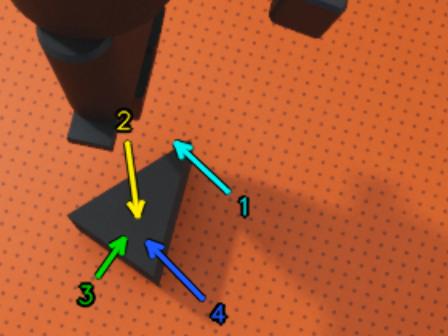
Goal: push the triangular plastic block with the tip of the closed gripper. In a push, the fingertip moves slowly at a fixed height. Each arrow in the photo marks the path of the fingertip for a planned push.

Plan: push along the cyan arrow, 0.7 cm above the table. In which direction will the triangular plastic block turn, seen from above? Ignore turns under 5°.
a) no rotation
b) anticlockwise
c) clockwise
b
